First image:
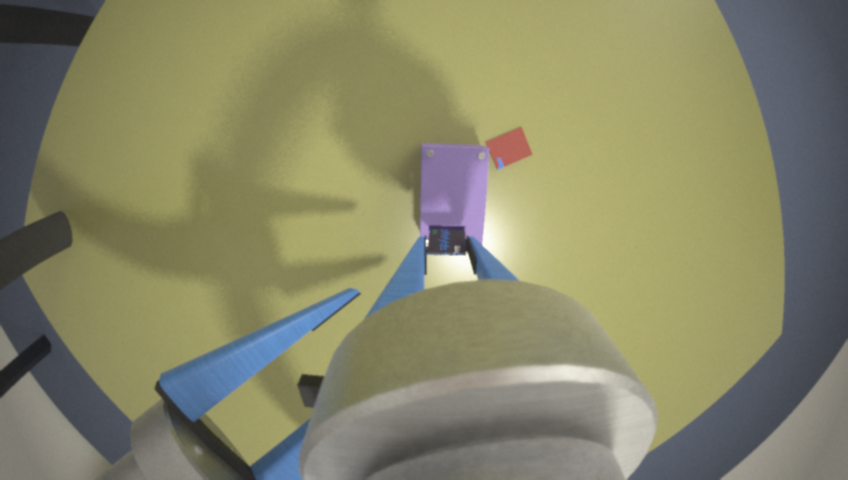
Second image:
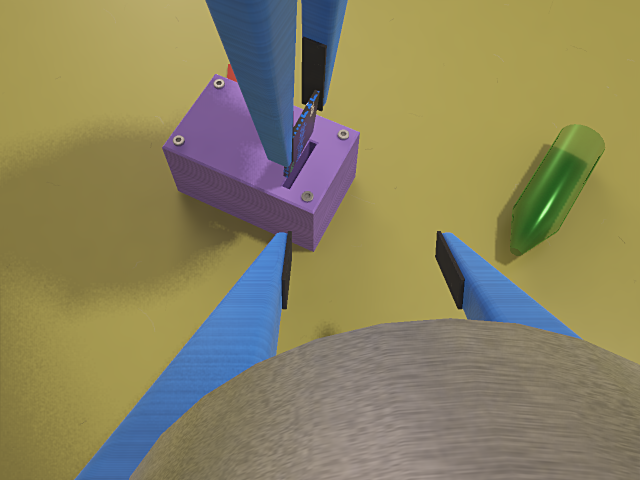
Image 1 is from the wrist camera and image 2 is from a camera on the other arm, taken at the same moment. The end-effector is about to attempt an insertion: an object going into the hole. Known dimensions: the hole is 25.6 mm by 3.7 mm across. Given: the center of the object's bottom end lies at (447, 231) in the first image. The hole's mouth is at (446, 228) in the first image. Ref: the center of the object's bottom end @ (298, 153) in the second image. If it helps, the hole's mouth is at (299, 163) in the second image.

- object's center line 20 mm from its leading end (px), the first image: (446, 244)
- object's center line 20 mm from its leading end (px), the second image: (301, 130)
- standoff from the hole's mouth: 7.5 mm

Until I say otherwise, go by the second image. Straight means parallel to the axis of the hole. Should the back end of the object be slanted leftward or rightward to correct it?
It should be slanted leftward.
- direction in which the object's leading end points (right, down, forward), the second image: [-0.09, 0.32, 0.94]

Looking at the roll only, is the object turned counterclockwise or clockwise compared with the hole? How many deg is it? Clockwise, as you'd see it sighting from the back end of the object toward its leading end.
1 deg counterclockwise

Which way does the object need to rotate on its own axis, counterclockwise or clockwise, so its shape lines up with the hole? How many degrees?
1 deg clockwise

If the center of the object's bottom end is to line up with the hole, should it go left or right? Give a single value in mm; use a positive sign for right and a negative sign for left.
0.4
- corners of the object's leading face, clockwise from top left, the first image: (429, 229), (465, 230), (464, 233), (429, 232)
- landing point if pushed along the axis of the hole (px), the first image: (446, 228)

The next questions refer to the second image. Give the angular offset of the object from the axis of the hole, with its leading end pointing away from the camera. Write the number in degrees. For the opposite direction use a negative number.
8

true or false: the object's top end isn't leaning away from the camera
true

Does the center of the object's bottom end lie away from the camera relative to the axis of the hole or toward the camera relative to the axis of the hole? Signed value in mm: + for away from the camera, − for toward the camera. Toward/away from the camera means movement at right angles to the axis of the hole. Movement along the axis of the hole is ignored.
0.2
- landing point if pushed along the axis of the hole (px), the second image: (298, 163)

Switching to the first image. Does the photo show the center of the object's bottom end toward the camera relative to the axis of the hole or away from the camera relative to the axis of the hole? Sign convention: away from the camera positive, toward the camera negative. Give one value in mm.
-0.4
